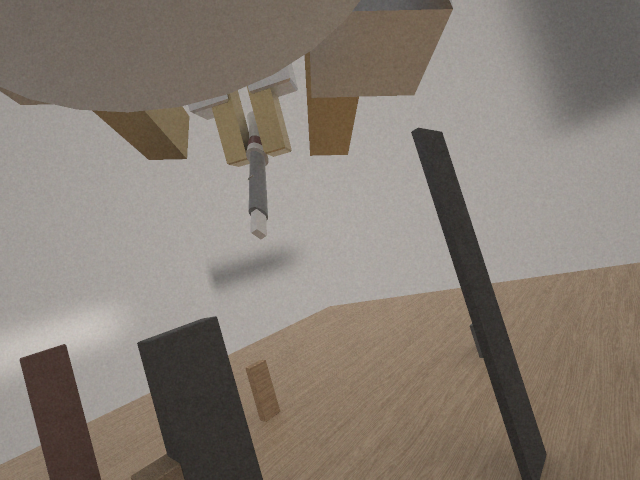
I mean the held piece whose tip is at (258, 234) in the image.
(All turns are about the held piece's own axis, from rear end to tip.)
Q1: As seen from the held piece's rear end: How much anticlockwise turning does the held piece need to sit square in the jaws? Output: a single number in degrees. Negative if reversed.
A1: 20

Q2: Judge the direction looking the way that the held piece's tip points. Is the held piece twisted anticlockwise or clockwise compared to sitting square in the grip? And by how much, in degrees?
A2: 20° clockwise
